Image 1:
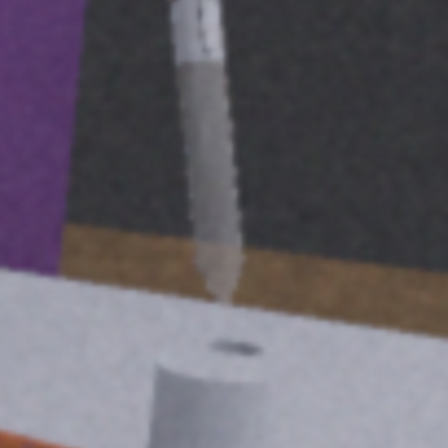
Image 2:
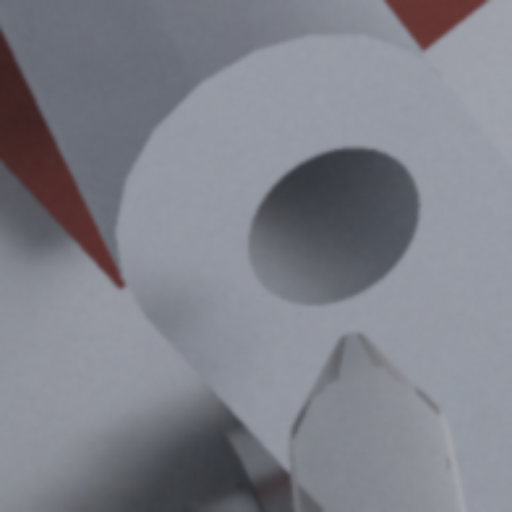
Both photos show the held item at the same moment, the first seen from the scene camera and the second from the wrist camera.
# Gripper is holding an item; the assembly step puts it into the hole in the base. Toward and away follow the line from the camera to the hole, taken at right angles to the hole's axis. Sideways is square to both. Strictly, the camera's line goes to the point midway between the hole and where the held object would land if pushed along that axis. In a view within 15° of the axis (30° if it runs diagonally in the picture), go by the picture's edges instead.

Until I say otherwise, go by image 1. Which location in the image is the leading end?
[223, 304]

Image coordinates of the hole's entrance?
[234, 347]

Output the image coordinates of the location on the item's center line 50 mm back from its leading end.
[198, 46]

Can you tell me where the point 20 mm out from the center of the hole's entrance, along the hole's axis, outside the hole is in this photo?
[245, 247]

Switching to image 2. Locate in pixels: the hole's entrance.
[334, 227]

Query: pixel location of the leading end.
[354, 348]

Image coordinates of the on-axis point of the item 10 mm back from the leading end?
[373, 468]

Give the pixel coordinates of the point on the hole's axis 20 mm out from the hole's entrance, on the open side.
[473, 446]

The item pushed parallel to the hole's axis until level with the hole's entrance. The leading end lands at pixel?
[301, 261]

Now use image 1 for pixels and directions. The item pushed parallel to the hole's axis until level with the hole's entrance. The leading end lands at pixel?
[219, 346]

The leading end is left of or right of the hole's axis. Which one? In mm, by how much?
Left, 2.9 mm

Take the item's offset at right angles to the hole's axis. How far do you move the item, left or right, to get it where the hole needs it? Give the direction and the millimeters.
2.9 mm right

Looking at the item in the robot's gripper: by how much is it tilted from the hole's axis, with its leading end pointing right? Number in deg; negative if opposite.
+12

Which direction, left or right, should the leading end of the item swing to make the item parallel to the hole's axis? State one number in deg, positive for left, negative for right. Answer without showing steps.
+12

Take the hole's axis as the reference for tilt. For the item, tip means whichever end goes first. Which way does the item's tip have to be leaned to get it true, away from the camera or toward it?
Away

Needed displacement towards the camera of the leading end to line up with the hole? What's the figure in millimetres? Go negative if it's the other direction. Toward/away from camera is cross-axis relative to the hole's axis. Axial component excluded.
-0.2

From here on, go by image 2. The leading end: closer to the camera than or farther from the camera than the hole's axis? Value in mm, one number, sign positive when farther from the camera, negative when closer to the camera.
+0.9
